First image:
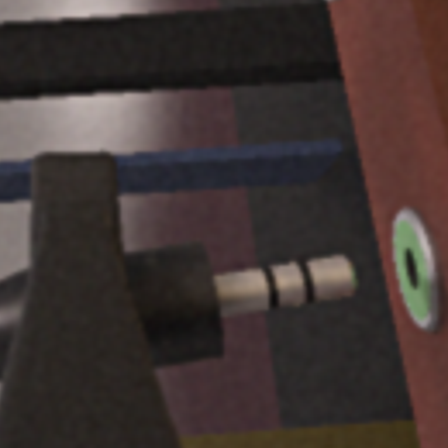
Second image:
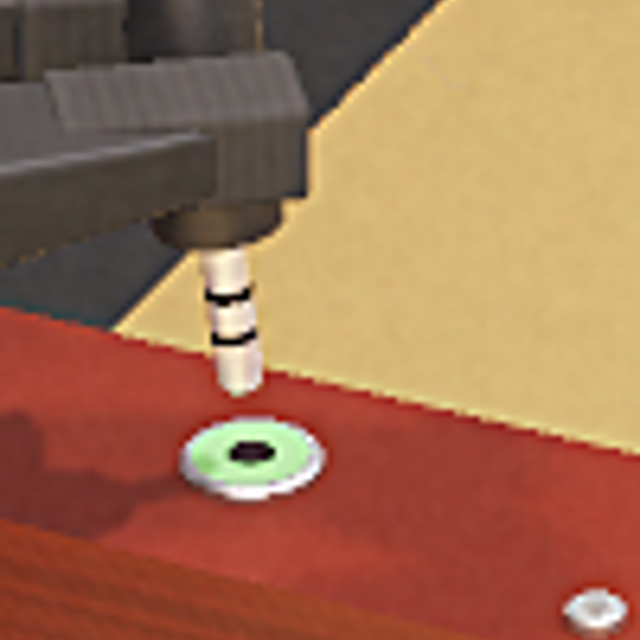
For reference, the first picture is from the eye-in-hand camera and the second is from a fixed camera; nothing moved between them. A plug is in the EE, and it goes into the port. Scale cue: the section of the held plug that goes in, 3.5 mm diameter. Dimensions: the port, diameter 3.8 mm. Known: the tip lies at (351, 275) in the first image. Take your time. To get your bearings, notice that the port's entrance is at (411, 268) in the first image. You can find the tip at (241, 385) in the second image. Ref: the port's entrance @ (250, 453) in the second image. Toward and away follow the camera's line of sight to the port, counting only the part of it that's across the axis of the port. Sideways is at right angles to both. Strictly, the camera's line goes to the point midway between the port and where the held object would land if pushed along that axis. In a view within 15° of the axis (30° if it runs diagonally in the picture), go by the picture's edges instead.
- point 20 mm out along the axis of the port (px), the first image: (208, 282)
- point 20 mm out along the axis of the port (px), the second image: (239, 221)
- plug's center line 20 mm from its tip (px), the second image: (208, 148)
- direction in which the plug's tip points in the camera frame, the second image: [0.14, 0.94, 0.32]
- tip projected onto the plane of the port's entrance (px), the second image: (245, 455)
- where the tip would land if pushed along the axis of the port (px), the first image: (413, 270)
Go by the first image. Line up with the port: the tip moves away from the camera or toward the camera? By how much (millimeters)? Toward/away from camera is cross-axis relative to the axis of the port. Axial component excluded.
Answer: 0.5 mm away
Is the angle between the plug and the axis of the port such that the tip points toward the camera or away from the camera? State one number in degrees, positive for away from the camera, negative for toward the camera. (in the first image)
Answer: 1
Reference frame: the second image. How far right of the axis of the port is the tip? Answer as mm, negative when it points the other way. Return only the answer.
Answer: -0.4
